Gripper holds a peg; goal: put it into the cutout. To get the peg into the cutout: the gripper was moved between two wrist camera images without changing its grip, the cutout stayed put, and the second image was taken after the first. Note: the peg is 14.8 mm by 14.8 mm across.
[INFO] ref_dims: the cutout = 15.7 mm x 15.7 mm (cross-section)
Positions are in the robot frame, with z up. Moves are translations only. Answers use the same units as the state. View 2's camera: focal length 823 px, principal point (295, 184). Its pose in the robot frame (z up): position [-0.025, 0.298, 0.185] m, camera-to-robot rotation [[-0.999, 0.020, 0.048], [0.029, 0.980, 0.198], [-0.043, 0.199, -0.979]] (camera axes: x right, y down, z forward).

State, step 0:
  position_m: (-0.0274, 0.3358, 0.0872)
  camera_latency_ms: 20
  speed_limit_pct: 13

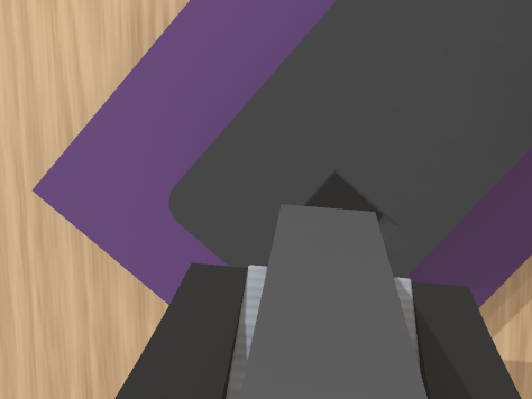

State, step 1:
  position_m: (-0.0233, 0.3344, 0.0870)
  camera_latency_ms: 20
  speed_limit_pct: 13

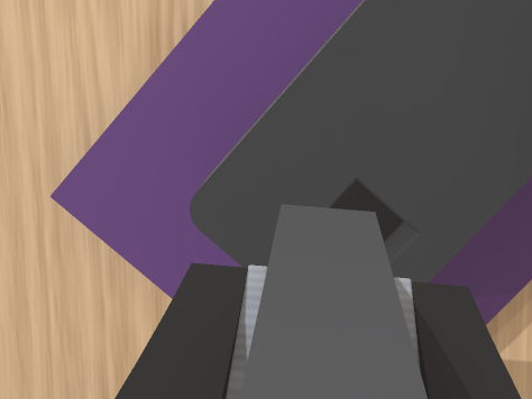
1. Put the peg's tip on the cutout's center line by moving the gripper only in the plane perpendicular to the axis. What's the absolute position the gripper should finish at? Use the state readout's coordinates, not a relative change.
(-0.0299, 0.3399, 0.0870)

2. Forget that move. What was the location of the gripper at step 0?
(-0.0274, 0.3358, 0.0872)

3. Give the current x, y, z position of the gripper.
(-0.0233, 0.3344, 0.0870)
